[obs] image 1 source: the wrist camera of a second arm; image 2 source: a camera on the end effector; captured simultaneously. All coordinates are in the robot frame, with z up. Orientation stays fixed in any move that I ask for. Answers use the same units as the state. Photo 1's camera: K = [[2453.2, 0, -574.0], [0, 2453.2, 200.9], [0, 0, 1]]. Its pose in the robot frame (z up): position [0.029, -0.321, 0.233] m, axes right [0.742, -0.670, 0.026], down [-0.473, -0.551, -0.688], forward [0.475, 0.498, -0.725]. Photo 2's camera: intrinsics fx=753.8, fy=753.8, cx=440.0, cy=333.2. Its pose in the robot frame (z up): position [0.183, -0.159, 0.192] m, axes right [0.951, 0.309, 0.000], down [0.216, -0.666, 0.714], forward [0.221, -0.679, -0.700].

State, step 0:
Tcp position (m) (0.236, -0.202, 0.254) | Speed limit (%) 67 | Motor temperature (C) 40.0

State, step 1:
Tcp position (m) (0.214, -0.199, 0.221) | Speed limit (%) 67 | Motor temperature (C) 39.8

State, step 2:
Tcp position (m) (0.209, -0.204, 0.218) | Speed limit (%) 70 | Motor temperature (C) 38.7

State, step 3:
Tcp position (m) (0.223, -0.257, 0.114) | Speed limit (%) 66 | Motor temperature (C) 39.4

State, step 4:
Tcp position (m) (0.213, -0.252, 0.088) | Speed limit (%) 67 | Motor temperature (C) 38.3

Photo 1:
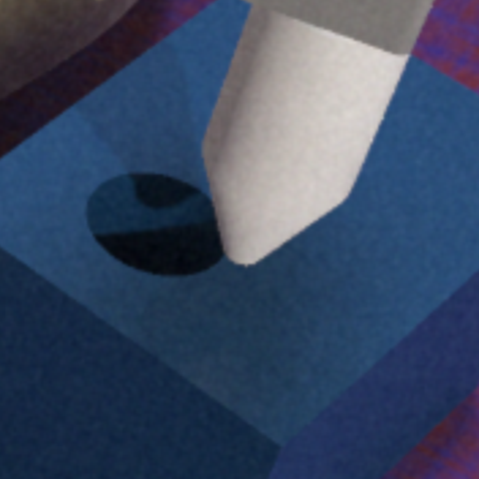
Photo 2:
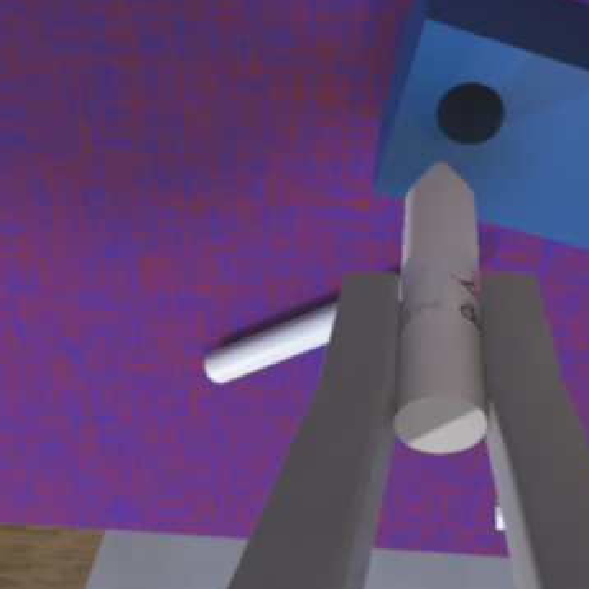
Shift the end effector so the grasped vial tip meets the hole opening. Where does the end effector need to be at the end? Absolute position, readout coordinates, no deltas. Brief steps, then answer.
Now at (0.213, -0.252, 0.088)
Move by (0.004, 0.011, -0.007)
x: 0.213 + 0.004 = 0.217
y: -0.252 + 0.011 = -0.241
z: 0.088 - 0.007 = 0.081
So: (0.217, -0.241, 0.081)
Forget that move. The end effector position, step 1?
(0.214, -0.199, 0.221)
